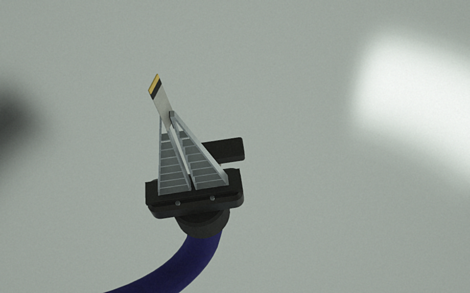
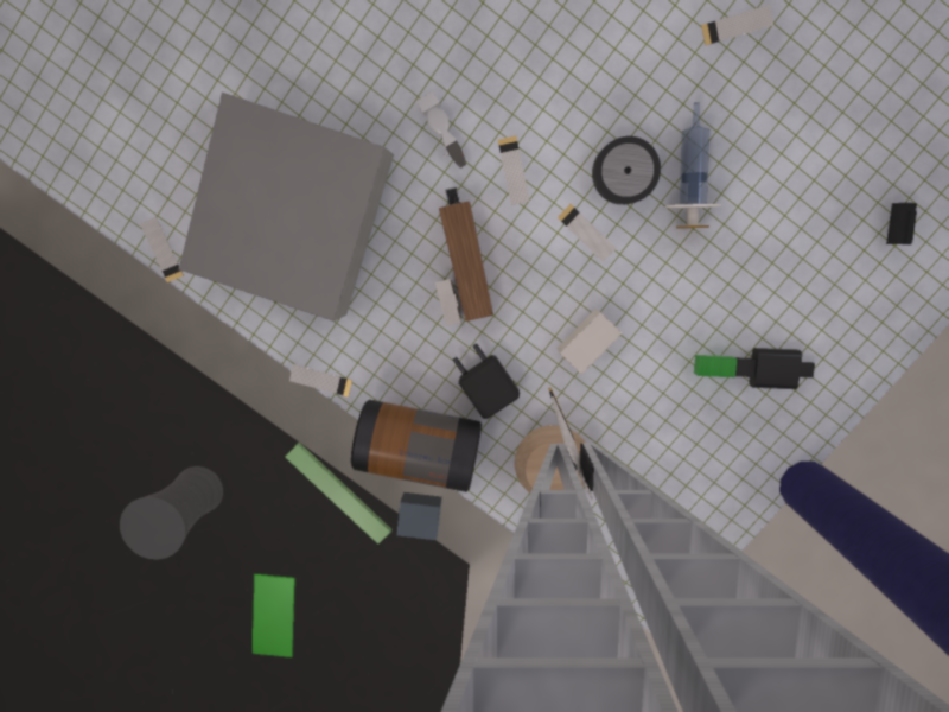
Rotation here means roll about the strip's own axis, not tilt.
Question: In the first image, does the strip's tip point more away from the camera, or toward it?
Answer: toward

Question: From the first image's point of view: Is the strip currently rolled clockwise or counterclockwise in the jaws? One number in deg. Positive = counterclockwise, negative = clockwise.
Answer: -26

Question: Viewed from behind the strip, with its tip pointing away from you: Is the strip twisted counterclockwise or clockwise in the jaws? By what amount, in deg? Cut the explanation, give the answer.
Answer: counterclockwise, 26°

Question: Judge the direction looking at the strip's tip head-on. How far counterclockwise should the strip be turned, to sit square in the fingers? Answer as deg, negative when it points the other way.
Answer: 26
